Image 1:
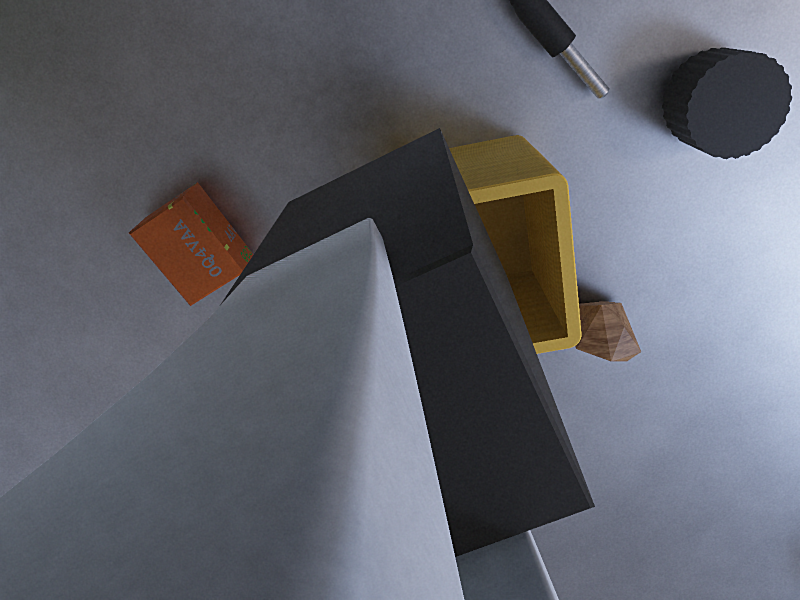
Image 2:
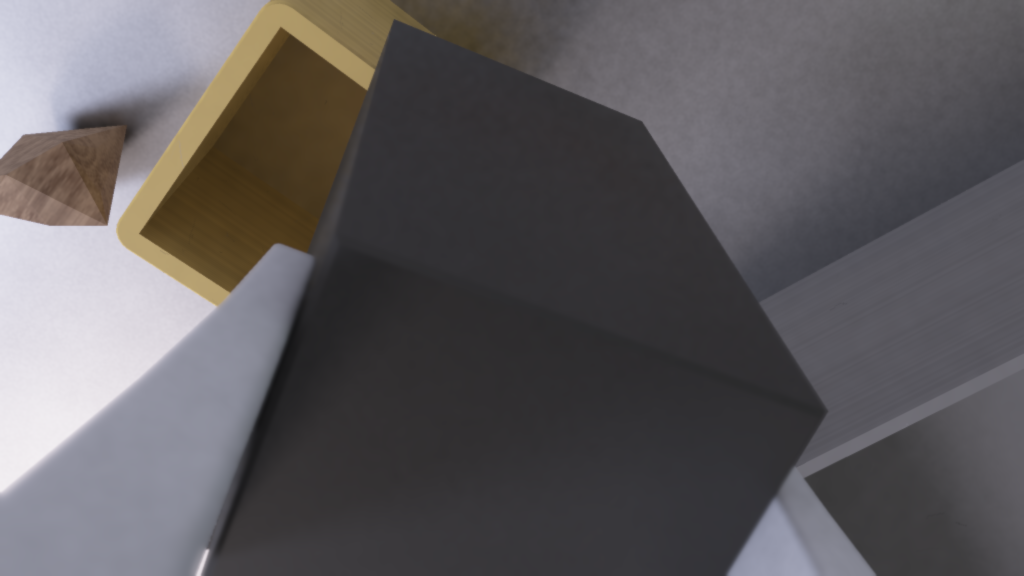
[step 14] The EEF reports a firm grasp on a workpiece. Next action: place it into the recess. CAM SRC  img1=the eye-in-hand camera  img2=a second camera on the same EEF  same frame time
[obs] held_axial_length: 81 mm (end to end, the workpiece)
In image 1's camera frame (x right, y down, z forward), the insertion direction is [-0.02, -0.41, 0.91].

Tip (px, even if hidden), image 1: (399, 238)
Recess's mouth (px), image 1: (481, 281)
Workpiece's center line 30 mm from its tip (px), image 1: (397, 287)
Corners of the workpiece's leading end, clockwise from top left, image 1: (291, 202), (438, 130), (503, 273), (365, 333)
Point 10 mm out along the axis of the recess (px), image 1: (486, 298)
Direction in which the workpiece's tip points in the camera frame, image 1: [0.01, -0.39, 0.92]
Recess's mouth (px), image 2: (319, 211)
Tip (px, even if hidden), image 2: (470, 189)
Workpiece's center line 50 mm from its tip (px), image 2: (479, 347)
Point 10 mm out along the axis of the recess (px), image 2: (308, 236)
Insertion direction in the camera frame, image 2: [-0.02, -0.41, 0.91]
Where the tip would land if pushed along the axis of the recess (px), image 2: (470, 184)
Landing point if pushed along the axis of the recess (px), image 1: (399, 235)
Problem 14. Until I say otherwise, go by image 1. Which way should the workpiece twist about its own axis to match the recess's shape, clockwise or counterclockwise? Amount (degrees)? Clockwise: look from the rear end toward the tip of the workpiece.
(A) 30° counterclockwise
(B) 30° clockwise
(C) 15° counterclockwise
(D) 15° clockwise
D
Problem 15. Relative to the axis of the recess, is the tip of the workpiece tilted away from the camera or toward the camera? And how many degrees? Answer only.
Away, 2°
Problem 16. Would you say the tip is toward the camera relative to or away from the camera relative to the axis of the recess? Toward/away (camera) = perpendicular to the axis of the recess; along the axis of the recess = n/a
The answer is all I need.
Toward
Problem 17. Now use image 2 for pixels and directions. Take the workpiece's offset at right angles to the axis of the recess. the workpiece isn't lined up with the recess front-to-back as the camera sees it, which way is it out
forward, toward the camera
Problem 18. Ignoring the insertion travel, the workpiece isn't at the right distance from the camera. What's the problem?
It's too close to the camera.
